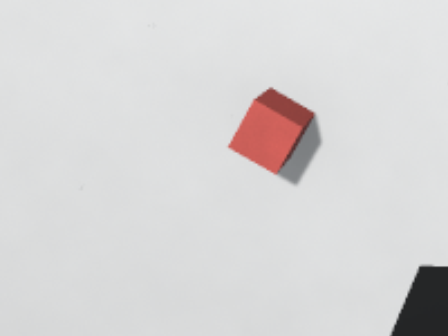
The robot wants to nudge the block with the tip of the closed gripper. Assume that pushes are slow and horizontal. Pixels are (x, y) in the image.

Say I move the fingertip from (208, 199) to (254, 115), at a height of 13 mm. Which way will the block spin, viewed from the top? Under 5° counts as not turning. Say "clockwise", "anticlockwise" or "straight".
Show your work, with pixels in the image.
In the image, it goes mostly up.
The center of mass is at (273, 129).
The push's line passes left of the center of mass.
Pushing up, left of the center of mass, turns it clockwise.
Answer: clockwise
